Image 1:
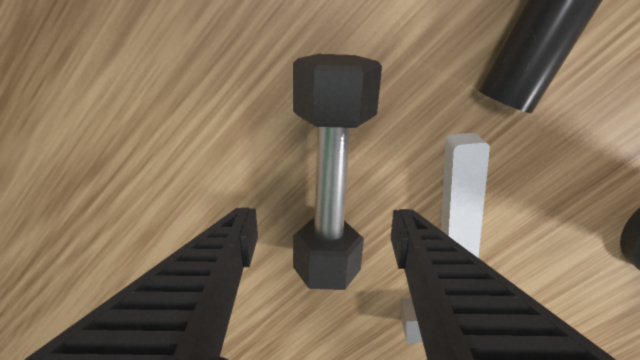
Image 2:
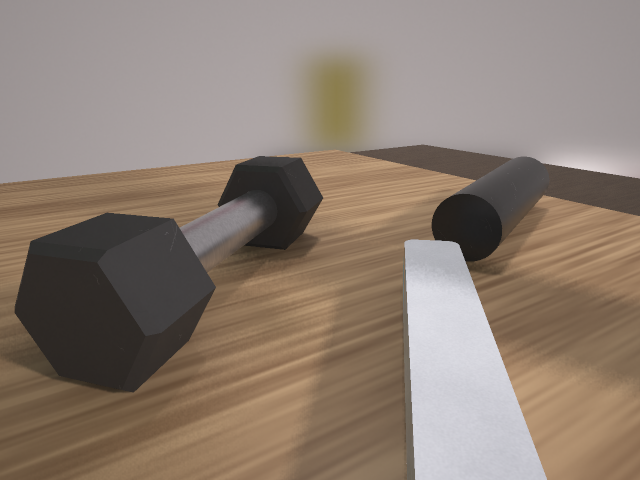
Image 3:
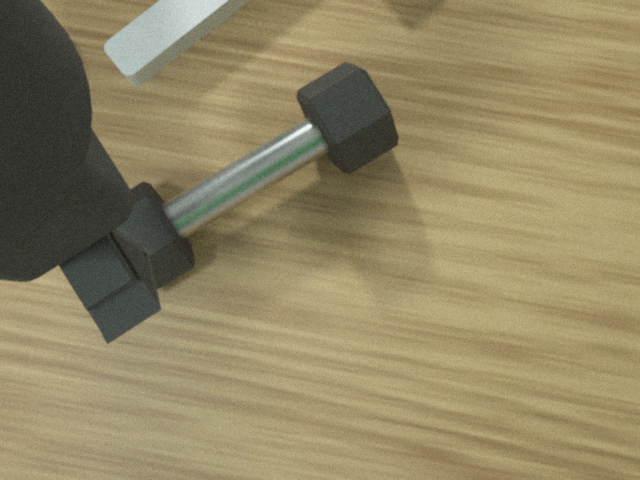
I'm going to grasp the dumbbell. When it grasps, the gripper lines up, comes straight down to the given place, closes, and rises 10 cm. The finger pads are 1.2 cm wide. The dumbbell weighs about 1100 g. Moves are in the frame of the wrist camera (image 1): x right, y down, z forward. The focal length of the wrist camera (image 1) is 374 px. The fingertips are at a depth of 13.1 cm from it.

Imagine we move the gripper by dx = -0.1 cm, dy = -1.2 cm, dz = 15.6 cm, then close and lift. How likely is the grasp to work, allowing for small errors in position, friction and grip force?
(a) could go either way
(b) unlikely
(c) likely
a

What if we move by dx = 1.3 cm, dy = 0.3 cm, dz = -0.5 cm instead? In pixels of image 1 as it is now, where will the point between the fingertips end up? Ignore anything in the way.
(361, 232)

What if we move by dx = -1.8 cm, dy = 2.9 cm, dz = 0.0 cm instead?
(272, 305)

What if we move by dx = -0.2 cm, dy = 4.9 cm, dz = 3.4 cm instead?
(318, 325)
